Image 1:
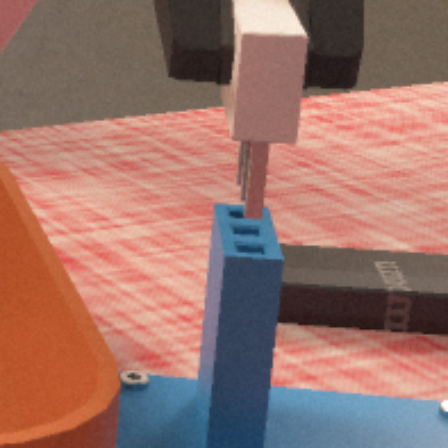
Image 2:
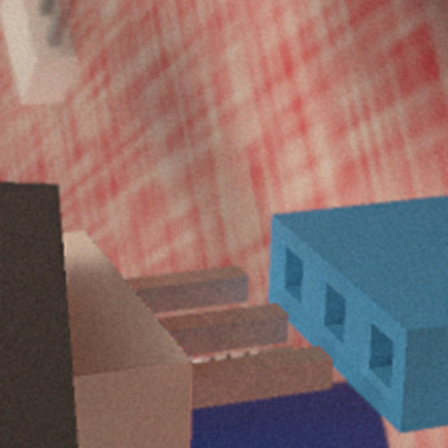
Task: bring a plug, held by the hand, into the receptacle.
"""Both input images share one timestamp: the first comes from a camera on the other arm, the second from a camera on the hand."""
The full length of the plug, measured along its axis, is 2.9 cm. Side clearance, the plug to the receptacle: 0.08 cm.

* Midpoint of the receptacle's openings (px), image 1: (247, 230)
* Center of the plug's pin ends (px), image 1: (248, 199)
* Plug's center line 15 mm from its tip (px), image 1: (257, 106)
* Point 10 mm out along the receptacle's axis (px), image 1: (253, 168)
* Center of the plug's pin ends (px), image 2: (281, 322)
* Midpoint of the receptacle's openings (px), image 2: (330, 314)
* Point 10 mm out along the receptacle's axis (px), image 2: (220, 329)
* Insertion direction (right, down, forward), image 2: [0.95, -0.04, 0.32]
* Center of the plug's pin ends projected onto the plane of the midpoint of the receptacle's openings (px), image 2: (334, 315)
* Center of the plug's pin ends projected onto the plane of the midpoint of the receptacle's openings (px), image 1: (245, 228)
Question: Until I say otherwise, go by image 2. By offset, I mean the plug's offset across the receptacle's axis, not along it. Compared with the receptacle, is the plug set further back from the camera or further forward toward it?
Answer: Further forward
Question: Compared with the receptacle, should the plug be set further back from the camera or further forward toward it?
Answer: Further back
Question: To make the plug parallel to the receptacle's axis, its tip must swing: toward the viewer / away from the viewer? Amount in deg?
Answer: 0°
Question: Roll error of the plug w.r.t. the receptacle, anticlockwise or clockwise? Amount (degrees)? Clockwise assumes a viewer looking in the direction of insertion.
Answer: 0°
